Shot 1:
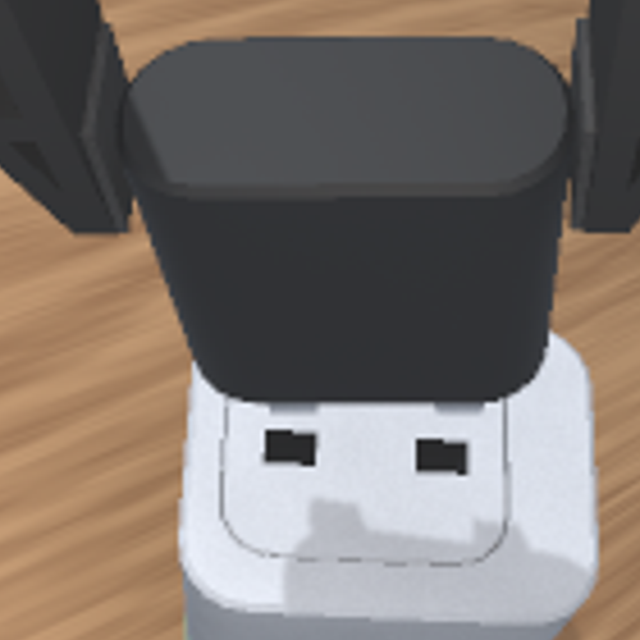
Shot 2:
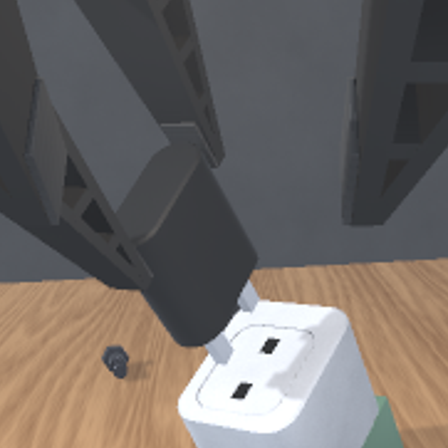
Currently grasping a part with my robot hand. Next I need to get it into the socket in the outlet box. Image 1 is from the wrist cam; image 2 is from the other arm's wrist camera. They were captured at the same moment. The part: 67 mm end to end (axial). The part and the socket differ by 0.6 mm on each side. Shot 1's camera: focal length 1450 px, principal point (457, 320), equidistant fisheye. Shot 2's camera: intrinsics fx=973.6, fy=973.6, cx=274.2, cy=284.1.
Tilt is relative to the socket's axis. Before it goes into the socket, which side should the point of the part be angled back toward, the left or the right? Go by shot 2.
It should be angled back toward the left.

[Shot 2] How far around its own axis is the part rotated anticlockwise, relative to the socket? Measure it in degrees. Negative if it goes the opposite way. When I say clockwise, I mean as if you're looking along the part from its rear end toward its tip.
0

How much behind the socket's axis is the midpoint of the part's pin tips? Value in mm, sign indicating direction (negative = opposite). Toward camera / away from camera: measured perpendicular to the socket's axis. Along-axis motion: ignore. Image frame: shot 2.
-0.1

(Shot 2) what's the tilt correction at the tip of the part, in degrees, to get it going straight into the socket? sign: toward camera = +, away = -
+6°
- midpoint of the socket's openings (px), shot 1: (366, 452)
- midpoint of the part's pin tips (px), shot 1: (376, 400)
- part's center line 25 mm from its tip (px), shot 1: (366, 314)
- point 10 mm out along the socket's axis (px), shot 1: (373, 425)
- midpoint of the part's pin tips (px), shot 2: (239, 331)
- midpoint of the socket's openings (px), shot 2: (256, 367)
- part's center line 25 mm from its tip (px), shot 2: (209, 283)
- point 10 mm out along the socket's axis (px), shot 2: (247, 347)
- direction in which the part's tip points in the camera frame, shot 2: [0.35, 0.64, 0.68]
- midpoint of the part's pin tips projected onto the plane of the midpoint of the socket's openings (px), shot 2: (255, 368)
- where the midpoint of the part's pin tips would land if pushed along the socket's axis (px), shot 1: (364, 451)

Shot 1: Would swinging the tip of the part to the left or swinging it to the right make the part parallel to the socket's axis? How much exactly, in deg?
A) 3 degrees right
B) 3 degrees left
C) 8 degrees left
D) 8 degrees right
C

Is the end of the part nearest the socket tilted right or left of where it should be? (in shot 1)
right
